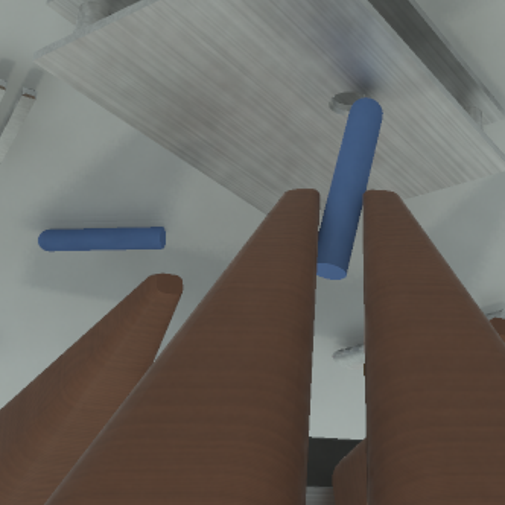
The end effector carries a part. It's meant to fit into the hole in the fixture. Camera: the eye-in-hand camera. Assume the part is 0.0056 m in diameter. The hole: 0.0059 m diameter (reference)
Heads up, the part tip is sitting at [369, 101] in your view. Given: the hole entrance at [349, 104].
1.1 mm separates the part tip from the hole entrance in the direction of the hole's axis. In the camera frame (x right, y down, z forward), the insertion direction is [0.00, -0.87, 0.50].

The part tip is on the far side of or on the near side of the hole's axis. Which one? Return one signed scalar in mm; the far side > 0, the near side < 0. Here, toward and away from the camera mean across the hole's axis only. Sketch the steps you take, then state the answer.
Leading end at [369, 101], hole at [349, 104]
Gap along the axis ≈ 1.1 mm
Pushed straight in, it lands at [369, 96]
Its miss has a component of 8.3 px to the near side
Scale that way ≈ 3.44 px/mm
Offset = 8.3 / 3.44 = 2.4 mm
So: -2.4

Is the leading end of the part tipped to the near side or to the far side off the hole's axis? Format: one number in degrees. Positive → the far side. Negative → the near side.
1

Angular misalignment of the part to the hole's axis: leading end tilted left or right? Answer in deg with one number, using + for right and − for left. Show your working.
Leading end at [369, 101]
30 mm back along its center line: [330, 260]
If it were straight, that would be at [369, 265]
The difference has a component of 39.0 px left
At about 6.67 px/mm, that's 39.0 / 6.67 = 5.8 mm
Its tail end leans asin(5.8 / 30) = 11° that way, so its leading end points right
So: 11

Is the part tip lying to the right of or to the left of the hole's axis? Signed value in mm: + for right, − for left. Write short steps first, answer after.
Leading end at [369, 101], hole at [349, 104]
Gap along the axis ≈ 1.1 mm
Pushed straight in, it lands at [369, 96]
Its miss has a component of 19.7 px right
Scale that way ≈ 5.91 px/mm
Offset = 19.7 / 5.91 = 3.3 mm
So: 3.3
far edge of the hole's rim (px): [349, 113]
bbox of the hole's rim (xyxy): [332, 94, 366, 113]
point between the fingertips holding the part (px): [341, 200]
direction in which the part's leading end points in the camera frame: [0.20, -0.84, 0.50]
